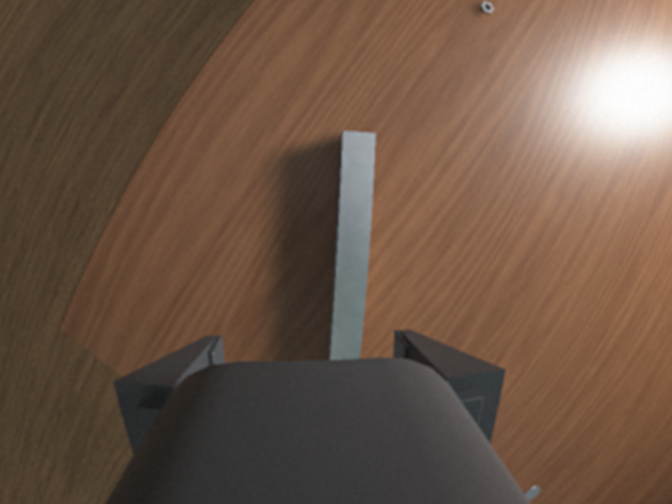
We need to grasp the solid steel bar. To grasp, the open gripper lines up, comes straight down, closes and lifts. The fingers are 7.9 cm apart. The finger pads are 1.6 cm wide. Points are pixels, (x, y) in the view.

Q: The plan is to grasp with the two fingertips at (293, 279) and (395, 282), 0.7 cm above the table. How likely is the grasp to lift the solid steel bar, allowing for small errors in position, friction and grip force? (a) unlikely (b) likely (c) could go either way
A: b
